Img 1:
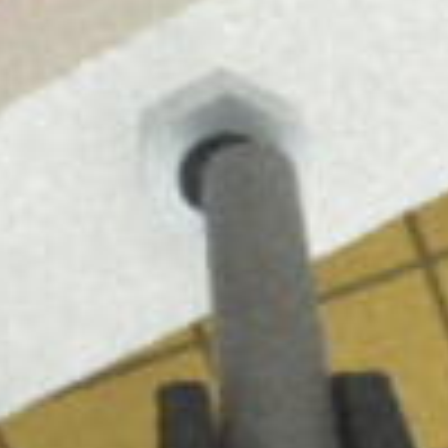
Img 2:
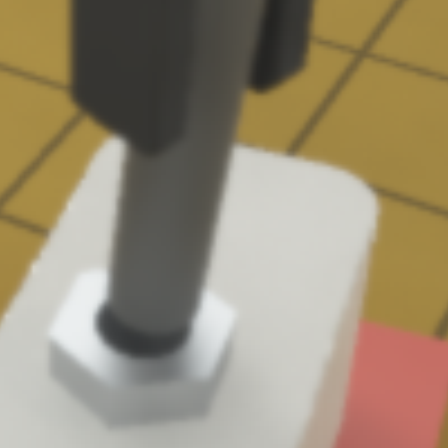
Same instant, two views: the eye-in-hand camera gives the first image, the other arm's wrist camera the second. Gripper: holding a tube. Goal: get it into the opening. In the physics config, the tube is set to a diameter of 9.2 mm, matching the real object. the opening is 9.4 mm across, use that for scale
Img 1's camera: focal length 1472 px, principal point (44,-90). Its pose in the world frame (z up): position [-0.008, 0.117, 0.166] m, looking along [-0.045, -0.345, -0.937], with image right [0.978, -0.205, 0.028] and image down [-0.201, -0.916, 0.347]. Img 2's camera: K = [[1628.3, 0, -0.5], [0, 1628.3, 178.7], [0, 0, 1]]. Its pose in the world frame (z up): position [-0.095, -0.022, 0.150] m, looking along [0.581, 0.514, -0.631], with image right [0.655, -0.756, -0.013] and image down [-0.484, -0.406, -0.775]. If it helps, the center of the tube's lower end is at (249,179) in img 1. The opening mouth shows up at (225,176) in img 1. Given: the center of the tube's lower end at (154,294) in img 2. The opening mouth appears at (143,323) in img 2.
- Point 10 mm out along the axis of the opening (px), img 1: (241,233)
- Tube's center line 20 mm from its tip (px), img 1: (267,337)
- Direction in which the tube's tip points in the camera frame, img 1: [0.05, -0.50, 0.87]
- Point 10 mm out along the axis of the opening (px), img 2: (147,244)
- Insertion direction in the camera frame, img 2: [0.01, 0.78, 0.63]
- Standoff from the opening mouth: 2.1 mm
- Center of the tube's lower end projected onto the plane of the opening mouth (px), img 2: (153,310)
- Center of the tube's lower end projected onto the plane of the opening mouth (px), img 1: (245,168)
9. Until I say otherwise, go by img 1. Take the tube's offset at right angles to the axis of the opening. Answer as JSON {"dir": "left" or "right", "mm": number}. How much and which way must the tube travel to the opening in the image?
{"dir": "left", "mm": 2.1}
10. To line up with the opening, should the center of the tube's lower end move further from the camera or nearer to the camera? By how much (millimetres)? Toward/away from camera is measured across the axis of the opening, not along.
0.2 mm further
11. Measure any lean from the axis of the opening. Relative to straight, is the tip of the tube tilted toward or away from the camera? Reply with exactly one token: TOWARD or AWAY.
TOWARD
